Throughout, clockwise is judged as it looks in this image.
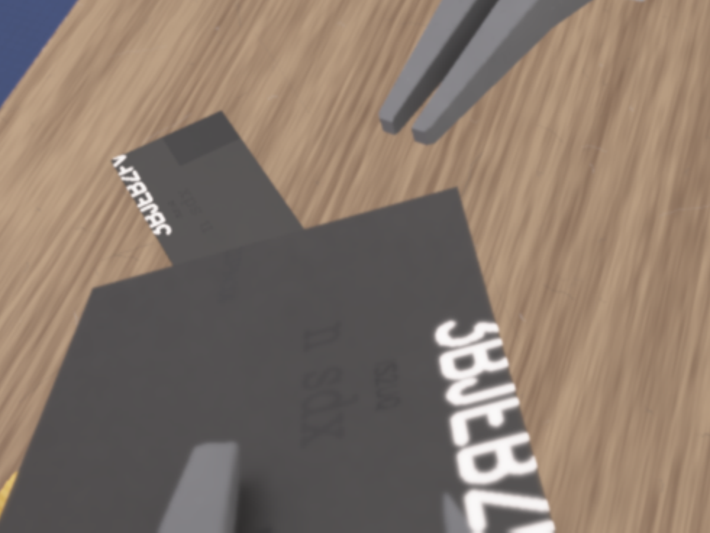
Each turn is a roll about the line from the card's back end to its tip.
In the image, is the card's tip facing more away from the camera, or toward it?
Away
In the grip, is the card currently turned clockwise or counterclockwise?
Counterclockwise
